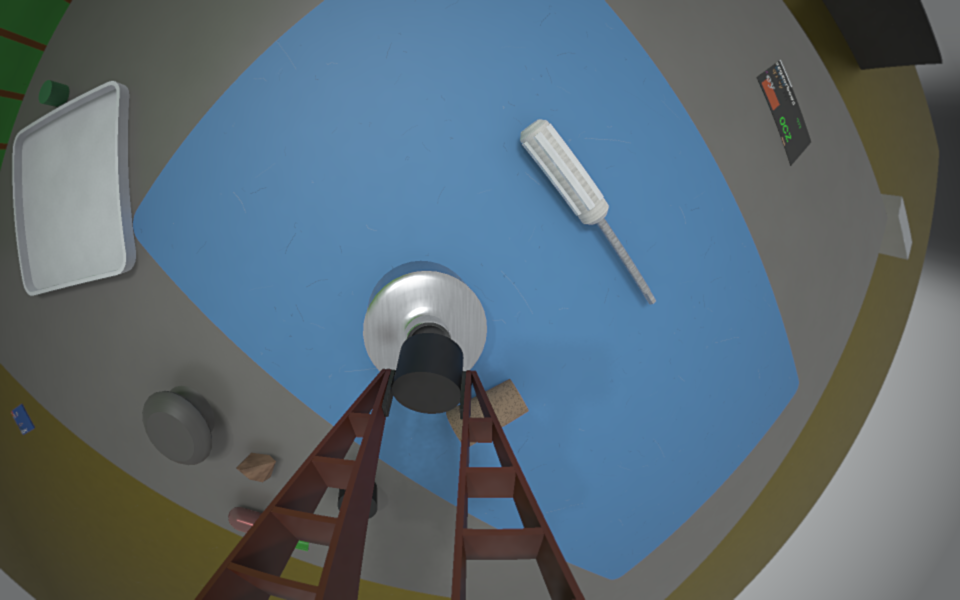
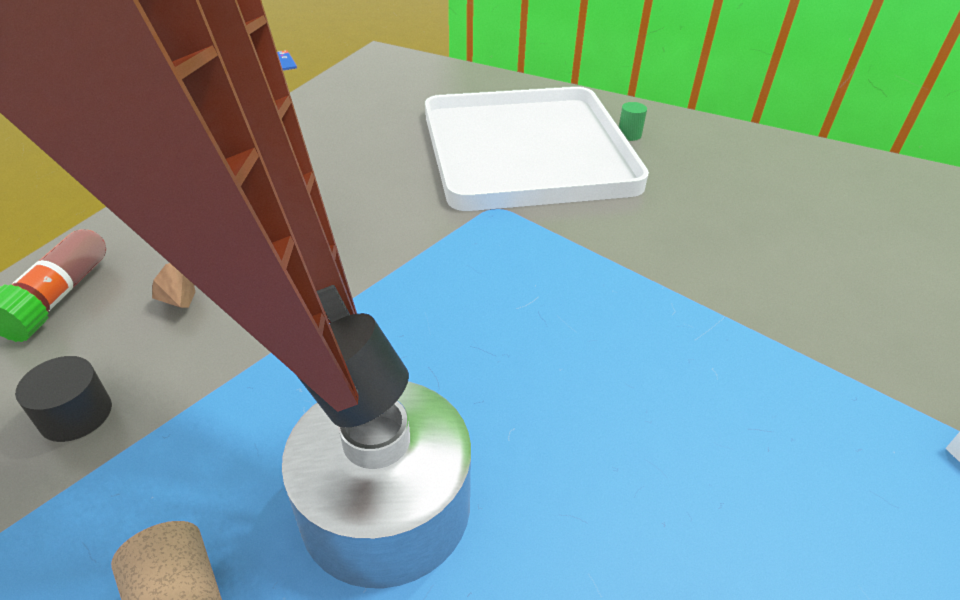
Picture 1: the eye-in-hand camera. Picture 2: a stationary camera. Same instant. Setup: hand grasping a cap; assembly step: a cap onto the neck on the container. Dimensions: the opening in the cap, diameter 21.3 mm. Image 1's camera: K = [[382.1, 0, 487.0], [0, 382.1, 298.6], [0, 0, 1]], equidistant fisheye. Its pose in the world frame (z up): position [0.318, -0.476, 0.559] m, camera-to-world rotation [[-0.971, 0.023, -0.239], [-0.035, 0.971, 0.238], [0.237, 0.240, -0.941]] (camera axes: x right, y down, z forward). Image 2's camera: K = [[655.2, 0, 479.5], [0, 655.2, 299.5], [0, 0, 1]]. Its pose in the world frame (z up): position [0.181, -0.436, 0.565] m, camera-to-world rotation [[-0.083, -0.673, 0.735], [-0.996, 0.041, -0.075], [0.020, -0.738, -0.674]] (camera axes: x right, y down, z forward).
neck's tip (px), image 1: (428, 344)
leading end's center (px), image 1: (431, 355)
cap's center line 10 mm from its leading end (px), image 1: (429, 374)
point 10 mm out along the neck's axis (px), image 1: (431, 353)
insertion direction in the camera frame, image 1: [-0.24, -0.24, 0.94]
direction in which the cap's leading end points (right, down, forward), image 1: [0.00, -0.63, 0.78]
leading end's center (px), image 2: (369, 394)
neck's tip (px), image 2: (373, 421)
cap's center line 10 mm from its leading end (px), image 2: (351, 369)
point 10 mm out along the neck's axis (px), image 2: (370, 399)
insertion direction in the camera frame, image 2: [-0.02, 0.74, 0.67]
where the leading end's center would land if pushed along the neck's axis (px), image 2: (373, 421)
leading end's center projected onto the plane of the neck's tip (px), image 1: (428, 344)
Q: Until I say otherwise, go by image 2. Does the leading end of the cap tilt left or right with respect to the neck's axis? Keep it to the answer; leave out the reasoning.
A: right
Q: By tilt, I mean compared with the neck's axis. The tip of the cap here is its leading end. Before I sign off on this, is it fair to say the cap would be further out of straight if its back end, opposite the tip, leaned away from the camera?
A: Yes
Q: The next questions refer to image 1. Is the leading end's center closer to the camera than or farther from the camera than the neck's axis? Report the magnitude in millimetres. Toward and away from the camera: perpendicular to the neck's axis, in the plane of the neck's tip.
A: 0 mm
